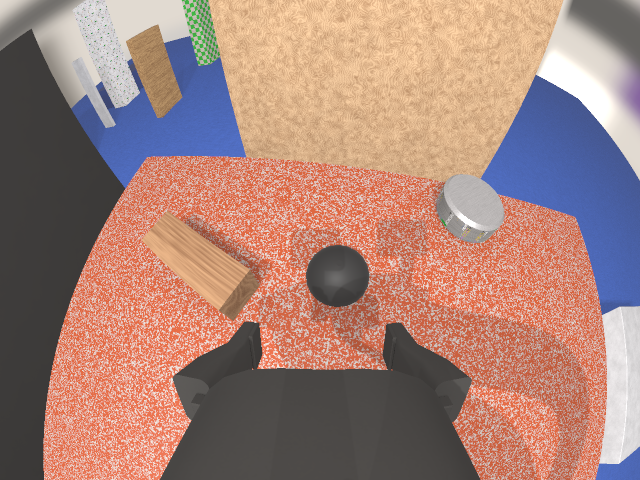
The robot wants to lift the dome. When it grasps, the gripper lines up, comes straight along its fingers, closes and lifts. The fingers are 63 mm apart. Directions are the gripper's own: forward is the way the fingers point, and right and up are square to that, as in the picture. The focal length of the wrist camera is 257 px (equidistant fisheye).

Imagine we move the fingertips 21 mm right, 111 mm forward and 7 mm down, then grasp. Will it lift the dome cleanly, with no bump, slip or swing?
No
